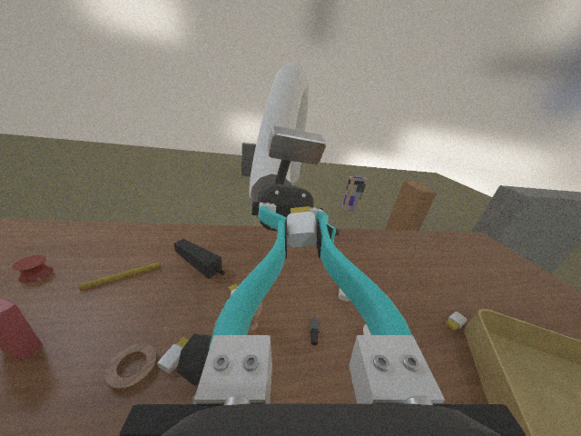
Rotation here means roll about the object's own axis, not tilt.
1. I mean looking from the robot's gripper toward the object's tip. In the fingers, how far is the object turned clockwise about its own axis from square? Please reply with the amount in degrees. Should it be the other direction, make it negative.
-7
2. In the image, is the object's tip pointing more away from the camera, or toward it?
Away
